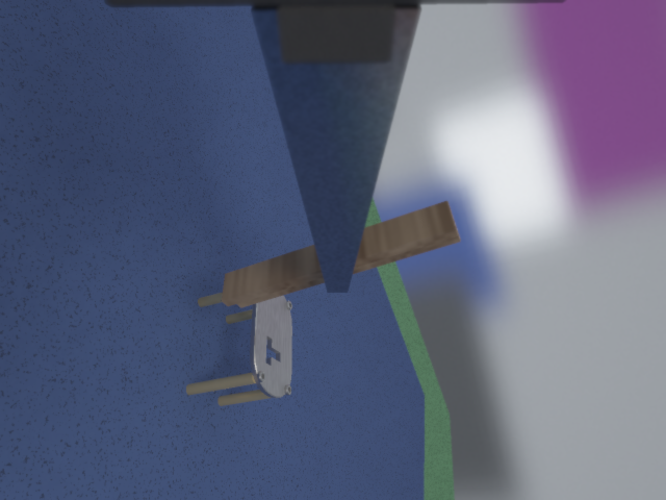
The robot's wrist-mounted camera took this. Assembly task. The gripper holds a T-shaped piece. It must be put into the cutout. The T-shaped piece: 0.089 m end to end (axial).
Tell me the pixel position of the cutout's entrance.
(273,353)

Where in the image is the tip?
(231,295)

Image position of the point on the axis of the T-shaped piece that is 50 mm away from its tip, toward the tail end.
(349,258)

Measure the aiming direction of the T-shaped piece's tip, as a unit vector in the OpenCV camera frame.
[-0.91, 0.29, 0.28]

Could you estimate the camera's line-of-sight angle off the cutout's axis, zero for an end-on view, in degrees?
62°

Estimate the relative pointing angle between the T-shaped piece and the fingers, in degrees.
67°

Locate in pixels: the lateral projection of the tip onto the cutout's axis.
(290,350)

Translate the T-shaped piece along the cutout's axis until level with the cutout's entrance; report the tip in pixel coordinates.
(212,300)

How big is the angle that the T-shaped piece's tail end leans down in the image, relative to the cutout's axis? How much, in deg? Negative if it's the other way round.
-3

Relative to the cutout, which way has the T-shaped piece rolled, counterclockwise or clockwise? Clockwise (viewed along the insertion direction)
clockwise

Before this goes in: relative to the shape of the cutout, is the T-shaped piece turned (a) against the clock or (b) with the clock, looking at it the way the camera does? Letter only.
b

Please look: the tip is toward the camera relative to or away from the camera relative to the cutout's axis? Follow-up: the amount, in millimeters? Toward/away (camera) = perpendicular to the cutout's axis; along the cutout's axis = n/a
toward, 41.1 mm

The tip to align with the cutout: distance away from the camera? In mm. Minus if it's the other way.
+41.1

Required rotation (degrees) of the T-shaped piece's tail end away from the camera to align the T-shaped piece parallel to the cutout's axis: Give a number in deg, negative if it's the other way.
-1
